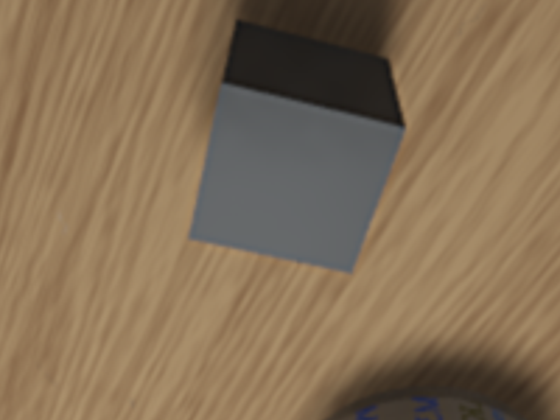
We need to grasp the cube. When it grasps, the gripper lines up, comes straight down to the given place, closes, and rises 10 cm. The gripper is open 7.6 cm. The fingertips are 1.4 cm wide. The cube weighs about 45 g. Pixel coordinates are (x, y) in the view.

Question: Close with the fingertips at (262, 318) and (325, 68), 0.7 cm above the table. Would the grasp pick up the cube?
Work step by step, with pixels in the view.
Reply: Way in: a finger hits the cube at (298, 100).
Answer: No
